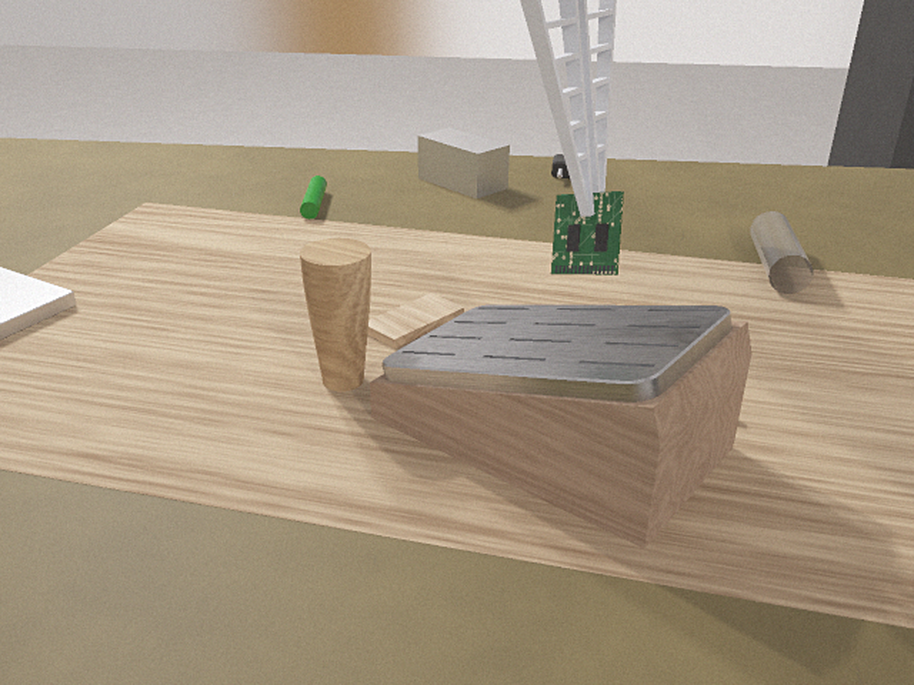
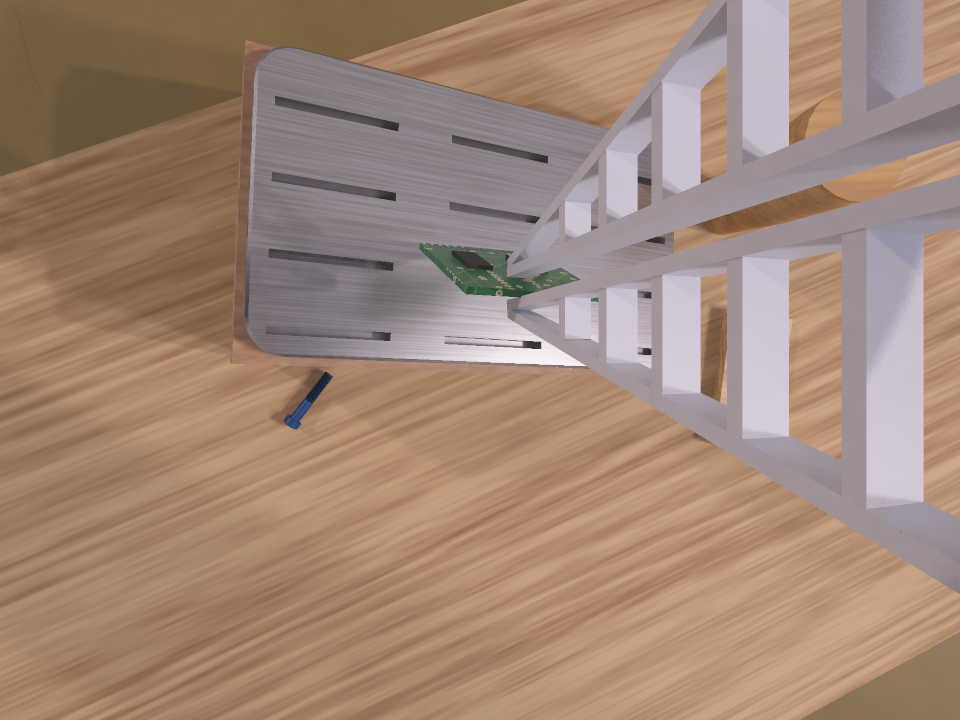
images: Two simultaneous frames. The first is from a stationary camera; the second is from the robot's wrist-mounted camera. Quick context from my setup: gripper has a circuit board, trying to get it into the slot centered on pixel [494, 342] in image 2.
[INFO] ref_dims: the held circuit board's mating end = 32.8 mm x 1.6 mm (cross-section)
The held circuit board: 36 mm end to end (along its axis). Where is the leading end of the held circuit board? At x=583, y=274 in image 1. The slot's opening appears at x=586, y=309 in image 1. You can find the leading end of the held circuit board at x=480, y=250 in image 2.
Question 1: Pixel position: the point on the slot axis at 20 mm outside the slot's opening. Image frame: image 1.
x=578, y=269
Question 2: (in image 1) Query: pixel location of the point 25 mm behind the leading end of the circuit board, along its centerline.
x=587, y=217
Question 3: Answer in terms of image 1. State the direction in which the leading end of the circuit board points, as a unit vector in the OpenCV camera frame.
[-0.07, 1.00, 0.00]
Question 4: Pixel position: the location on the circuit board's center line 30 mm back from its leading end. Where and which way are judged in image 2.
x=528, y=286
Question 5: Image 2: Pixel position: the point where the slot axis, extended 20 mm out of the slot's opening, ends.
x=526, y=341
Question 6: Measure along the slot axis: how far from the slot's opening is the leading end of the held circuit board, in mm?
24.5 mm
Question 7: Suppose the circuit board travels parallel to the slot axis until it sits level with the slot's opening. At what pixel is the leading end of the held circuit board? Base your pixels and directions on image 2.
x=445, y=264
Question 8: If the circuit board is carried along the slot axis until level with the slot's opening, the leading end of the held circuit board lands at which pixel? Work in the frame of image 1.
x=593, y=326
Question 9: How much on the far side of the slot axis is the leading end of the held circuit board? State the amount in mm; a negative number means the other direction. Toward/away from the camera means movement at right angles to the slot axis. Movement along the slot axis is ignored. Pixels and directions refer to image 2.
-10.9
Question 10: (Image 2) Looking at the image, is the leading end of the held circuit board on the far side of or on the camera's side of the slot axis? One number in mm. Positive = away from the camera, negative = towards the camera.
-10.9
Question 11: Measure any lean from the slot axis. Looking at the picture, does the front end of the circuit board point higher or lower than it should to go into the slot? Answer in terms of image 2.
higher
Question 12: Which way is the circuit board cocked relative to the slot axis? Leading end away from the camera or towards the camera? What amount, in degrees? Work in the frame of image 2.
Away, 8°
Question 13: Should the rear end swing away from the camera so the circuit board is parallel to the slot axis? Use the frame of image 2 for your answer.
Yes
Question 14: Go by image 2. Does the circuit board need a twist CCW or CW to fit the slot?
It needs a 2° twist CW.
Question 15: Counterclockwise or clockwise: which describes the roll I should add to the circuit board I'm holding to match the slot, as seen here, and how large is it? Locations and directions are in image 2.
Clockwise, 2°.
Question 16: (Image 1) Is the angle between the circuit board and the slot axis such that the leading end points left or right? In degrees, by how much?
Left, 15°
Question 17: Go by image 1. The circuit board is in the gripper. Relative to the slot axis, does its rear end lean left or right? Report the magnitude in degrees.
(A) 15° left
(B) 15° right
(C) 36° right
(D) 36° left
B
